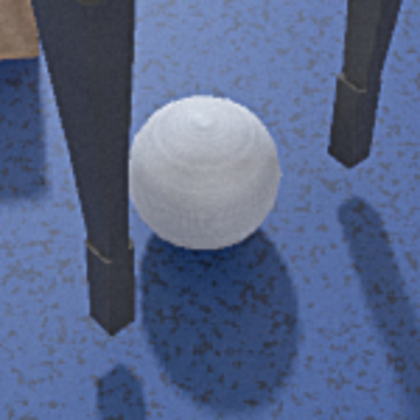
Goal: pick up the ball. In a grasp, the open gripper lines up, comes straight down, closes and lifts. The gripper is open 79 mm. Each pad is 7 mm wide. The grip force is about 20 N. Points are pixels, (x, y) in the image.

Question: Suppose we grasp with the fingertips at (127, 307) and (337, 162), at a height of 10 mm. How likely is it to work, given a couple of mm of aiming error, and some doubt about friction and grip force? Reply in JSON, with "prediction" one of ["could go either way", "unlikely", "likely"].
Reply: {"prediction": "could go either way"}
